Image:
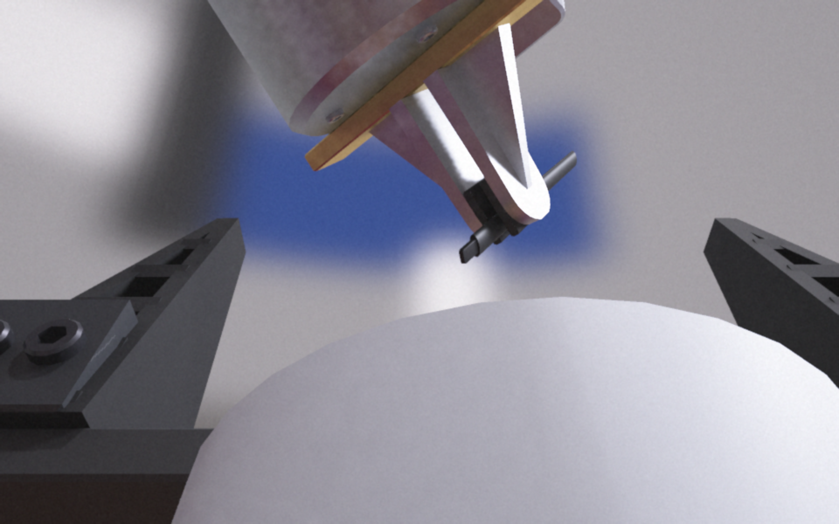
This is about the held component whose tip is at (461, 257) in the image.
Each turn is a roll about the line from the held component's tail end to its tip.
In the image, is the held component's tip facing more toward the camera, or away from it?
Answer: toward
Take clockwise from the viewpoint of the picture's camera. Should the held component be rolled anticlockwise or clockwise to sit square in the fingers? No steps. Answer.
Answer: anticlockwise
